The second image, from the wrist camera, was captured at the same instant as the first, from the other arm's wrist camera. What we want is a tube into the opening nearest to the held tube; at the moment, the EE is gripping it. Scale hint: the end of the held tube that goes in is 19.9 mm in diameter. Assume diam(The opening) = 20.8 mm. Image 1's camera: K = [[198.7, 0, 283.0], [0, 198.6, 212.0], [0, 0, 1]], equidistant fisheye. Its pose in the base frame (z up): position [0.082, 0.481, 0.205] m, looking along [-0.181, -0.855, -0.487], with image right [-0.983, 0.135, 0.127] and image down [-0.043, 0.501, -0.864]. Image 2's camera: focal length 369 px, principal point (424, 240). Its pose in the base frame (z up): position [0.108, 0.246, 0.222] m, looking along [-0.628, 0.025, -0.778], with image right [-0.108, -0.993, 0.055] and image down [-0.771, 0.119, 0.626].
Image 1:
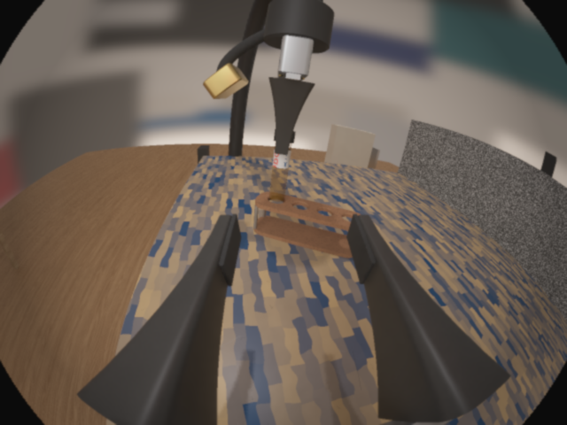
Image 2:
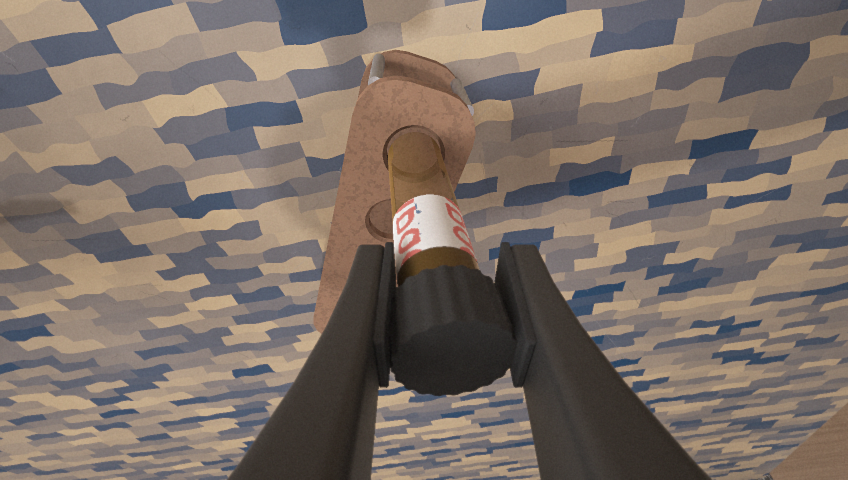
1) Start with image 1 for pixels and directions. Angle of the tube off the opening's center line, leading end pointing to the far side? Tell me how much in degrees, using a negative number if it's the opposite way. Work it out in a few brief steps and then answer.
If it were straight, the tube would be seen about 64° from end-on
It's seen about 68° from end-on
Its rear end leans 68 - 64 = 4° to the far side, so its leading end points to the near side
Answer: -4
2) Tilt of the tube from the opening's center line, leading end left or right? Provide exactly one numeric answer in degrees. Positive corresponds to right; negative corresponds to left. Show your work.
Leading end at (276, 198)
50 mm back along its center line: (281, 161)
If it were straight, that would be at (281, 161)
The difference has a component of 0.2 px left
At about 0.83 px/mm, that's 0.2 / 0.83 = 0.2 mm
Its rear end leans asin(0.2 / 50) = 0° that way
Answer: 0
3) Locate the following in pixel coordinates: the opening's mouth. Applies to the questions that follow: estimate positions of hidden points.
(276, 199)
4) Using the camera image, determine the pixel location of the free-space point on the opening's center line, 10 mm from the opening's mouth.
(277, 192)
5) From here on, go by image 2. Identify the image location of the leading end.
(414, 156)
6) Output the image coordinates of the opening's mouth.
(414, 155)
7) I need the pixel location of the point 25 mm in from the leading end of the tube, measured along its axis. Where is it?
(420, 190)
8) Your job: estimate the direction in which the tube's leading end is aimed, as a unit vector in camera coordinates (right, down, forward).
[-0.11, -0.62, 0.78]
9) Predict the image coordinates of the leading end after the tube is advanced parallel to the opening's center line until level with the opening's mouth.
(414, 155)
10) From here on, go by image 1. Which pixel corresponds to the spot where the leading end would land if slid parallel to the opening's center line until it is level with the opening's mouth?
(276, 199)
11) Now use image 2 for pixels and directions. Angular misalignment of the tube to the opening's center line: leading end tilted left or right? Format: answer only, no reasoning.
left
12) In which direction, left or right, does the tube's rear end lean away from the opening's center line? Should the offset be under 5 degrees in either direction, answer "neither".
neither
